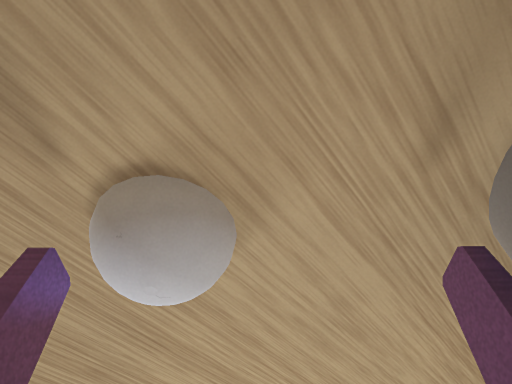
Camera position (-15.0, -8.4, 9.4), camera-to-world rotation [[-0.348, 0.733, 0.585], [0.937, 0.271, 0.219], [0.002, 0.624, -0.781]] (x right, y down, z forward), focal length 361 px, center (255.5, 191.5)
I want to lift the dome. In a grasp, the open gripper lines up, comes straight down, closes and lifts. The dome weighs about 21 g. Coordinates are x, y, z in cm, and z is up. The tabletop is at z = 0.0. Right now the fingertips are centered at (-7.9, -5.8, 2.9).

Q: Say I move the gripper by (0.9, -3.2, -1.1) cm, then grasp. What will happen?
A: It slips out as the fingers close.
